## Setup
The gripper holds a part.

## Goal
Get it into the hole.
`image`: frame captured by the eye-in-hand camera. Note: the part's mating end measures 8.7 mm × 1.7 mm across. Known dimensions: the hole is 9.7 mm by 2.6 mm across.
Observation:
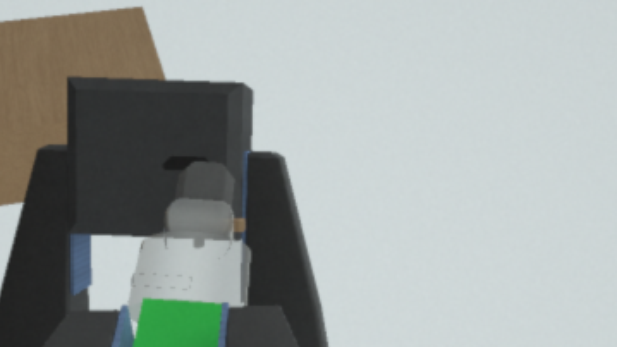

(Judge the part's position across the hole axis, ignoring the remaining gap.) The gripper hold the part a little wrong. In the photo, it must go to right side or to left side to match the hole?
Left side

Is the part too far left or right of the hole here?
right

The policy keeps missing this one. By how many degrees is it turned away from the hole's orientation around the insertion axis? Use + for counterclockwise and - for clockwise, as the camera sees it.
-4°

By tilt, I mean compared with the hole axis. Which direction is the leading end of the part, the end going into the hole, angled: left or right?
left

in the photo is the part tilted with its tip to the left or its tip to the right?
left

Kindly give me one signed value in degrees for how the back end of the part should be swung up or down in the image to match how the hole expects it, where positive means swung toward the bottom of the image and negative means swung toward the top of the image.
-31°
